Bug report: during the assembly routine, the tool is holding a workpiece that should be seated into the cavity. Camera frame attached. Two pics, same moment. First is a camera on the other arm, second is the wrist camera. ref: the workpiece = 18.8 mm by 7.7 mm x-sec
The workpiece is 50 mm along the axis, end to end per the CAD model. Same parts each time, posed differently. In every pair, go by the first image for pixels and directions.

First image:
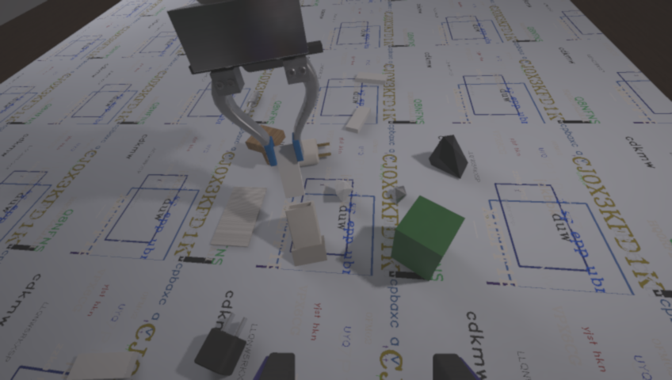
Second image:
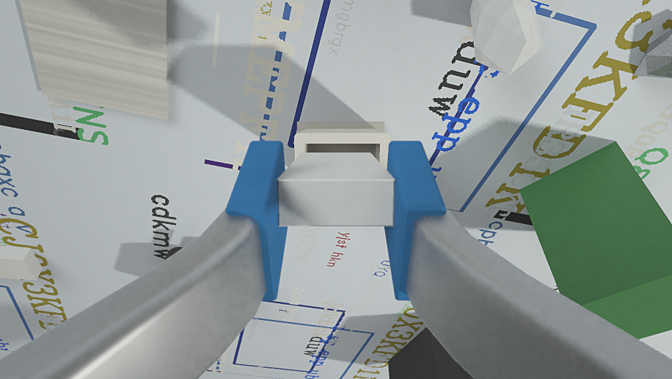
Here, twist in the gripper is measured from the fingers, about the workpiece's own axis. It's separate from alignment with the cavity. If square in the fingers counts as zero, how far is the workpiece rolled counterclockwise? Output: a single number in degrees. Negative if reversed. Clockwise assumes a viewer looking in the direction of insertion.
0
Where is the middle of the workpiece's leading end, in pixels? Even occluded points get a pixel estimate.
(295, 195)
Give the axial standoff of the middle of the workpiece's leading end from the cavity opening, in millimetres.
11 mm

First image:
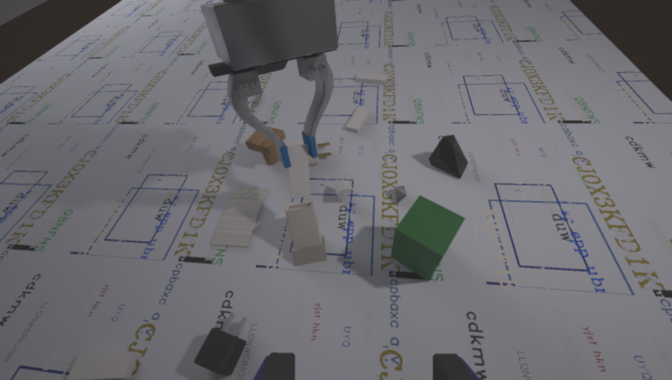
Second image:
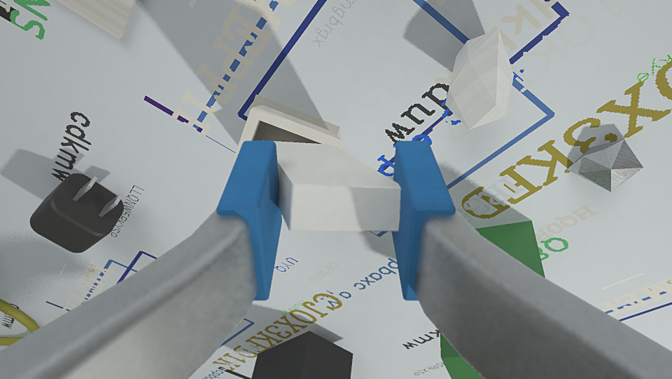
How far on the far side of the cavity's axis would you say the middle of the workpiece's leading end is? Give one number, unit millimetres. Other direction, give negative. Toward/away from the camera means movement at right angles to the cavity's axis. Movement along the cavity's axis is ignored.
0
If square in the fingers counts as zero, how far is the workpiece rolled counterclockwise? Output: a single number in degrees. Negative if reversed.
-5
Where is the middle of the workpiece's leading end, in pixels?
(300, 196)
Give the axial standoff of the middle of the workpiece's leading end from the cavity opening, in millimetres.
9 mm
